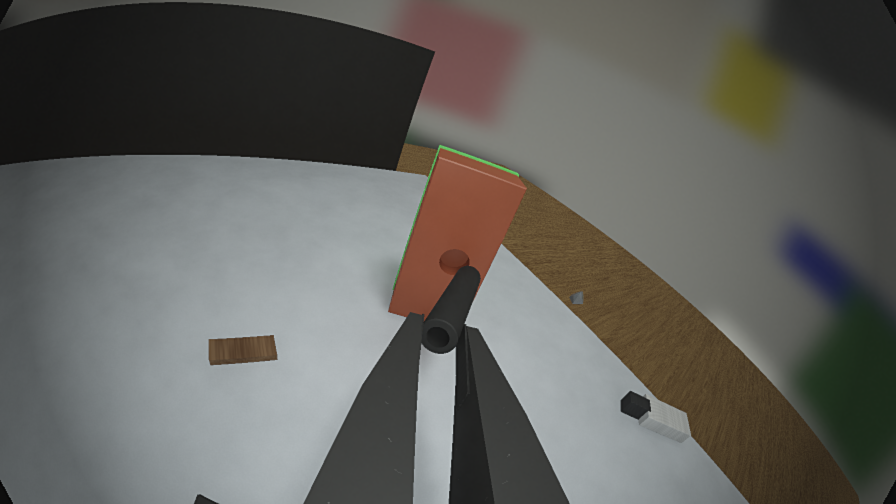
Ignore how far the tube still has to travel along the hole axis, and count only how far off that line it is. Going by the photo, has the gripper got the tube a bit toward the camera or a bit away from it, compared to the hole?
A bit away from the camera, 2.9 mm.
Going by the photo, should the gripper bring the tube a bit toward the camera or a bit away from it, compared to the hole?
A bit toward the camera, 2.9 mm.
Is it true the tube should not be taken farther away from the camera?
Yes
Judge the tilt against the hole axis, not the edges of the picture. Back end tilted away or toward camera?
toward
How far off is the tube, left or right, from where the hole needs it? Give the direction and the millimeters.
8.5 mm right
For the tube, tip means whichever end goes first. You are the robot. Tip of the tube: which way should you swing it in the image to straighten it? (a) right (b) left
b
